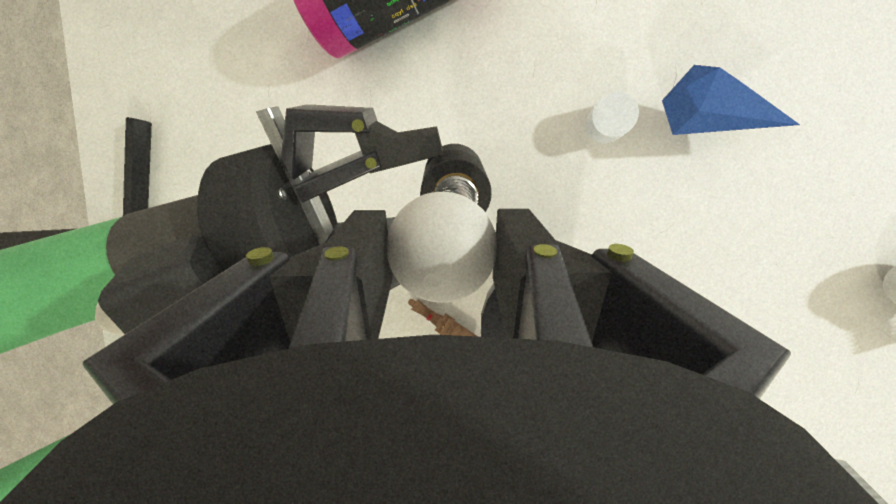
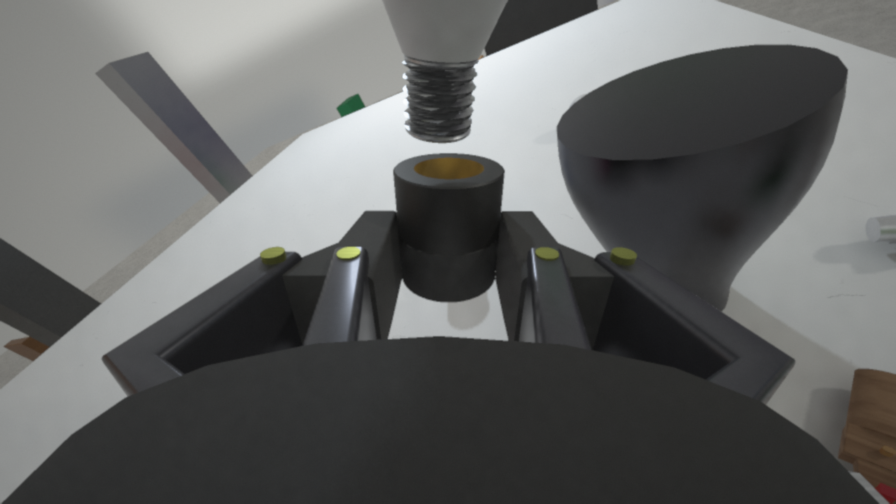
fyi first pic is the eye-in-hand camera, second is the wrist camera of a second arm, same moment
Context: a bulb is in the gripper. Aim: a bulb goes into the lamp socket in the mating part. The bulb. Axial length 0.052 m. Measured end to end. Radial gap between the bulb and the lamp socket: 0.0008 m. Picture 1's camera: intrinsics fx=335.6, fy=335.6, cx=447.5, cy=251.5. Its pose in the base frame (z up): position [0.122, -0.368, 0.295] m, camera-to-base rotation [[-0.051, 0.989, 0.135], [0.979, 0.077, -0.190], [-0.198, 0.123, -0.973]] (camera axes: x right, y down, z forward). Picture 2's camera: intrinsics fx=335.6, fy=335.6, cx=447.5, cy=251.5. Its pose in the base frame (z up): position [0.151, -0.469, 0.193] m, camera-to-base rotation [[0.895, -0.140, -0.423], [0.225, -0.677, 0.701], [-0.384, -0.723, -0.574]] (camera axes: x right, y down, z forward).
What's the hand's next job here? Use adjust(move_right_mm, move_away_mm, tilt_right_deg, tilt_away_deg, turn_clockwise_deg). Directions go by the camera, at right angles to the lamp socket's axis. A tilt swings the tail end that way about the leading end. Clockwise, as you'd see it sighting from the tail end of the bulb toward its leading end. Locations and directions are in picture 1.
adjust(-0.1, 2.8, 9, -5, 0)
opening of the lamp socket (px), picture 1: (455, 195)
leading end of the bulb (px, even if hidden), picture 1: (456, 195)
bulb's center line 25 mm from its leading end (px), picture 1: (447, 227)
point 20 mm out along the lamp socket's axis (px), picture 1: (457, 213)
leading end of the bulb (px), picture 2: (438, 130)
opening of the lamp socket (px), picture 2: (448, 167)
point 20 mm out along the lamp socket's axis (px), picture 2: (449, 82)
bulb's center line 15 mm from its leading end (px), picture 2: (440, 63)
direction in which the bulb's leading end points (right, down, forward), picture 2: [-0.06, 0.76, 0.65]
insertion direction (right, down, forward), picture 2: [0.00, 0.85, 0.52]
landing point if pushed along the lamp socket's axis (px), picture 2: (438, 166)
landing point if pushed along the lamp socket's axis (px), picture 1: (455, 188)
